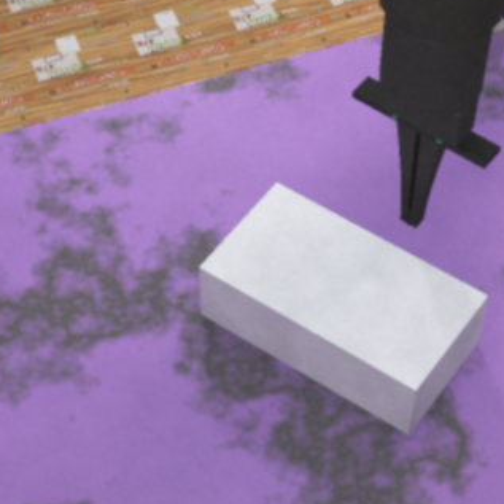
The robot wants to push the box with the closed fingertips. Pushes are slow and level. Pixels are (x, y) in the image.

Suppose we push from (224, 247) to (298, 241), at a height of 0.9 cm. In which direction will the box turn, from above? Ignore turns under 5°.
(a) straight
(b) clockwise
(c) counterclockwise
b
